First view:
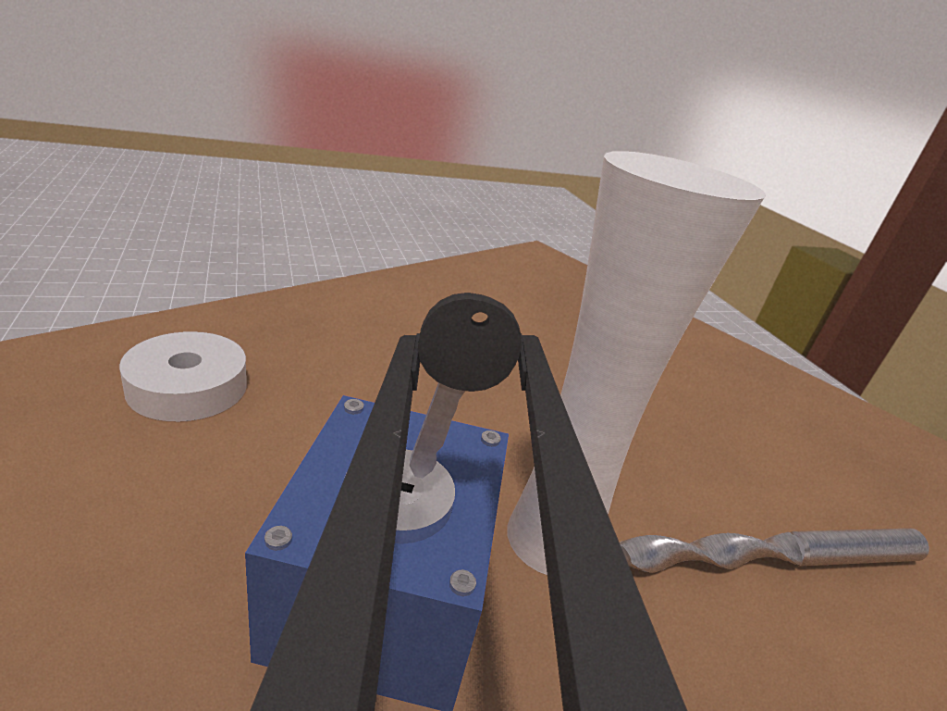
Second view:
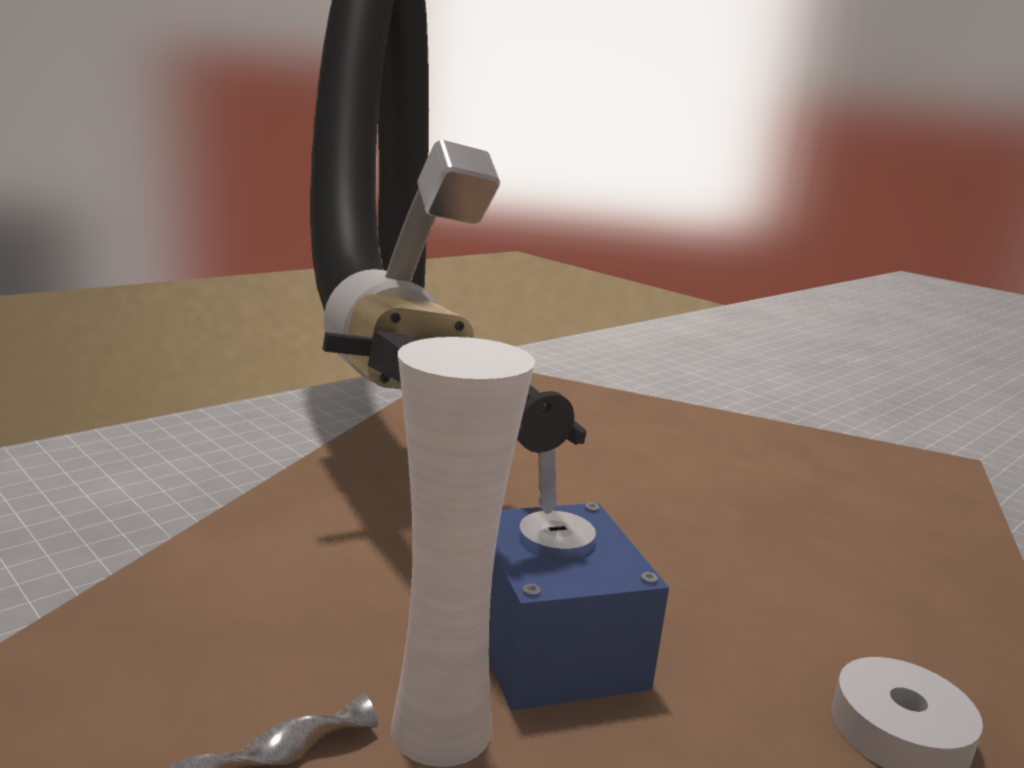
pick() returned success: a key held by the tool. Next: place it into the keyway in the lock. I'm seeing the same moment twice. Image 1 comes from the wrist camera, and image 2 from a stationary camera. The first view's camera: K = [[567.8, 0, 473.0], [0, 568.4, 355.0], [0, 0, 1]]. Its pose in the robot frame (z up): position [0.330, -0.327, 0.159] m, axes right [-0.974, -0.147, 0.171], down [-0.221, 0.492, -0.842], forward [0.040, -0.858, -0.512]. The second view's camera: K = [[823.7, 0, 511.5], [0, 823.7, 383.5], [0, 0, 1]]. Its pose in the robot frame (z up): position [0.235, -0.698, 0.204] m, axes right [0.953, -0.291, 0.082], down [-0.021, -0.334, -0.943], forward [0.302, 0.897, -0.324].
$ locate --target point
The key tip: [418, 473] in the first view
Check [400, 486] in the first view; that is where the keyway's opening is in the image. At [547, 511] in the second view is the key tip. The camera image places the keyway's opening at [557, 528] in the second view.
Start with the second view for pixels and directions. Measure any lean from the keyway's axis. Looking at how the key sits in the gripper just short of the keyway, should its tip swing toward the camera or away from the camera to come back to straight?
Its tip should swing 8° toward the camera.
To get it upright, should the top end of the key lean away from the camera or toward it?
away
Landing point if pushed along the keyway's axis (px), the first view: [415, 493]
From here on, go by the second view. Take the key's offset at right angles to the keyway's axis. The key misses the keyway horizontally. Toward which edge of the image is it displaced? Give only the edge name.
left
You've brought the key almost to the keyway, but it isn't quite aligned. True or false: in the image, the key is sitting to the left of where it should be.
True
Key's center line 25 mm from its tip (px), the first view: [449, 395]
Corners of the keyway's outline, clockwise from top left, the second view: [547, 527], [564, 526], [567, 530], [550, 531]
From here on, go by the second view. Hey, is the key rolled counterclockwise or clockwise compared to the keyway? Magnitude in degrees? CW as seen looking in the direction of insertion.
9 deg counterclockwise
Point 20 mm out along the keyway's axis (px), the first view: [408, 427]
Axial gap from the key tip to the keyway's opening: 7.0 mm
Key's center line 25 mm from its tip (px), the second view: [545, 456]
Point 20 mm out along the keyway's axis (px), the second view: [562, 482]
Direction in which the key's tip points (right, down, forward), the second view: [0.04, 0.90, 0.44]
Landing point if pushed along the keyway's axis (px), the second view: [545, 527]
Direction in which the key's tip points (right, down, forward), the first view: [-0.33, 0.84, 0.44]
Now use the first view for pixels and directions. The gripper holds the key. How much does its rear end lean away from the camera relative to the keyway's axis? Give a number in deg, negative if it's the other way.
4
